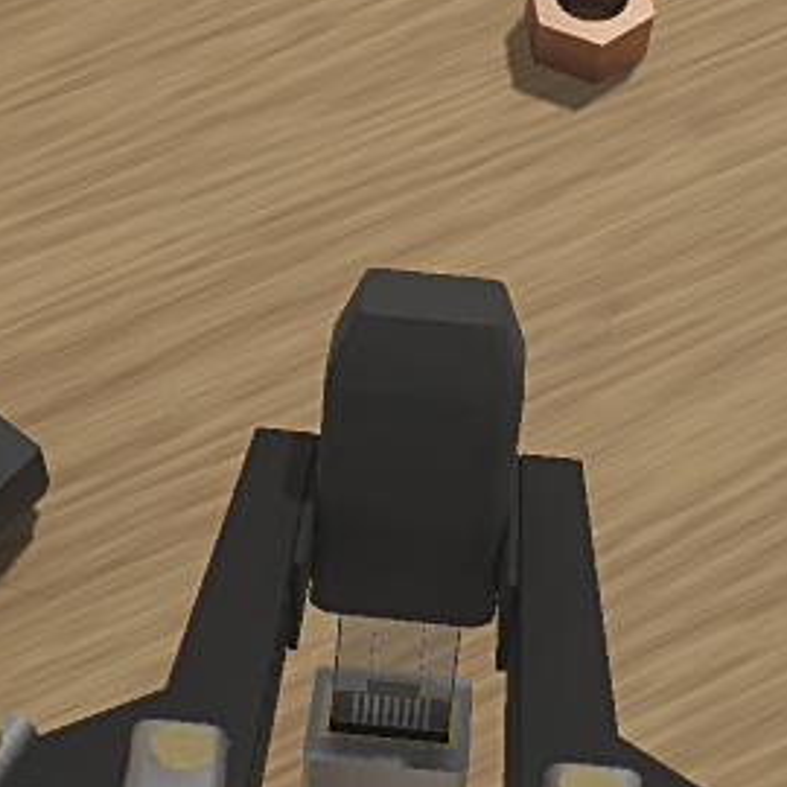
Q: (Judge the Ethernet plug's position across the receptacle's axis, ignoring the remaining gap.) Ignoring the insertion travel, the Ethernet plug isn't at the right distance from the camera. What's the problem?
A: It's too far from the camera.

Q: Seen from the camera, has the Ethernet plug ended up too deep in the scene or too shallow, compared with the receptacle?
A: Too deep
